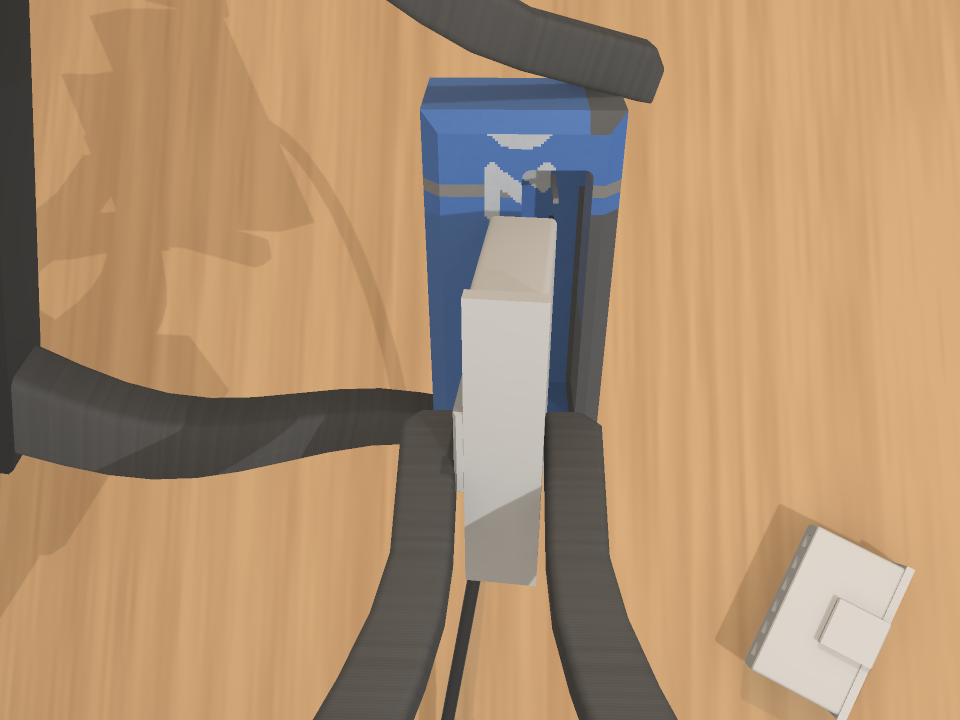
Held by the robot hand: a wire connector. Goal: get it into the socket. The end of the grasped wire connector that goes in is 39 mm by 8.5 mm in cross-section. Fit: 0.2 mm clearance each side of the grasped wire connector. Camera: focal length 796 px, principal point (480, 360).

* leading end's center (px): (519, 348)
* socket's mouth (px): (550, 307)
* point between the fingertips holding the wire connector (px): (501, 420)
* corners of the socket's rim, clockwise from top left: (522, 170), (594, 170), (574, 419), (515, 418)
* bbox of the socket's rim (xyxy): [515, 170, 594, 419]
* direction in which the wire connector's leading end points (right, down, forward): [0.12, -0.53, 0.84]
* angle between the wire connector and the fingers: 26 deg
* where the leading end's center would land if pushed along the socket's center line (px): (519, 336)
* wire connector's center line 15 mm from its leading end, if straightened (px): (520, 415)
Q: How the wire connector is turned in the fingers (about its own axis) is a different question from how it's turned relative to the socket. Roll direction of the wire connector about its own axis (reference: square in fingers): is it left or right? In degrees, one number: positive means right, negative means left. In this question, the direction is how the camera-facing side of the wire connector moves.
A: 0
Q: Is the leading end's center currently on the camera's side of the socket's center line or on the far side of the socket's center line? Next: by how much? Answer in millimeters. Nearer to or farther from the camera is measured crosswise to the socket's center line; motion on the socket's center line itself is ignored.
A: 4.6 mm to the far side
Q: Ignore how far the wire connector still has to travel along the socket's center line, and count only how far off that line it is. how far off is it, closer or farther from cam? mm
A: farther, 4.6 mm
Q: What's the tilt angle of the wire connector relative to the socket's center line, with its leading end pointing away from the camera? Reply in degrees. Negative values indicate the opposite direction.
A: +2
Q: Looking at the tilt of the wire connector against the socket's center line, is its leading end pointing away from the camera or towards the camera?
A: away
